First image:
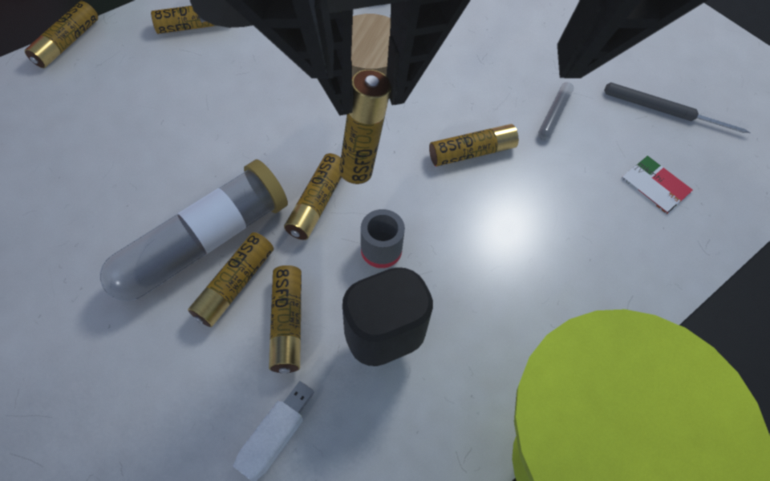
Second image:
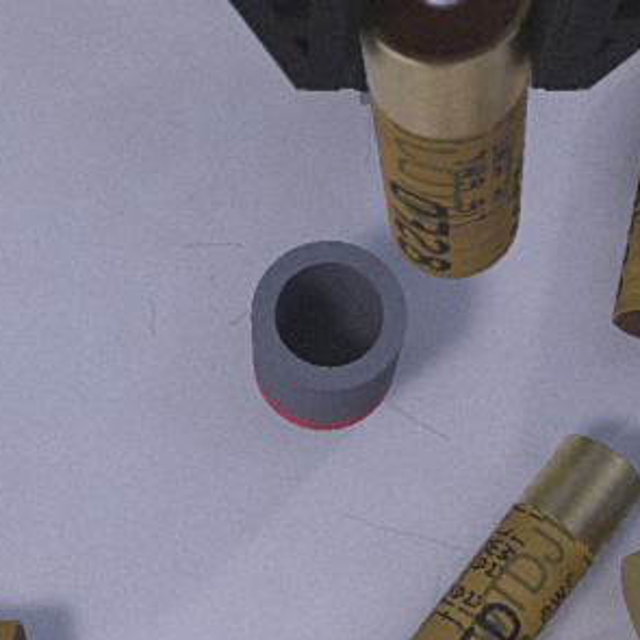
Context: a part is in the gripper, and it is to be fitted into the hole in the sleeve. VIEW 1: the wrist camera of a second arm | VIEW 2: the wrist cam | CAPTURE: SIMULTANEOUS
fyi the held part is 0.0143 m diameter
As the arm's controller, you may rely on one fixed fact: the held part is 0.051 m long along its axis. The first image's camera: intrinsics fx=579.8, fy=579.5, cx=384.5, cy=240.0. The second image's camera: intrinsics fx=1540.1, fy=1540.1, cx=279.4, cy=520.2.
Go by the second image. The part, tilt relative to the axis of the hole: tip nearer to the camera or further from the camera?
further
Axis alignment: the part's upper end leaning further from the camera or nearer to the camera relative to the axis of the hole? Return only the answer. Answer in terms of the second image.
nearer
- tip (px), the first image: (355, 171)
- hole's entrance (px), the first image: (382, 227)
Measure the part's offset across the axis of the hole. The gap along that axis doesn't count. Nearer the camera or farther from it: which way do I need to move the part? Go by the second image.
Farther from it.
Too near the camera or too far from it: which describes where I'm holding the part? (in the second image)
Too near the camera.
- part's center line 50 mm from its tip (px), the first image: (371, 82)
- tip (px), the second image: (454, 218)
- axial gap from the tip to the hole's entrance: 45.3 mm
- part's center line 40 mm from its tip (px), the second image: (446, 42)
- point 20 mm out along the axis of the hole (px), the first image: (384, 205)
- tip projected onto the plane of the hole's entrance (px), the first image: (356, 226)
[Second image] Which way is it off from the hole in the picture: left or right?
Right
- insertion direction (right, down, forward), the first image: [-0.03, 0.49, 0.87]
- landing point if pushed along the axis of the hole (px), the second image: (417, 342)
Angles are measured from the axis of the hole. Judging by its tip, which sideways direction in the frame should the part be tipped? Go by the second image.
Left
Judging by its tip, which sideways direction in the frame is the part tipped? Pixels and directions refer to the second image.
Right
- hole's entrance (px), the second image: (329, 314)
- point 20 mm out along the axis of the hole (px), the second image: (334, 263)
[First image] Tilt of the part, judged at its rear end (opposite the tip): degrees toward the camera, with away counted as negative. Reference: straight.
-3°
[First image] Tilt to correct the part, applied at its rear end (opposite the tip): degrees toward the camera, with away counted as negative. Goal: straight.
3°
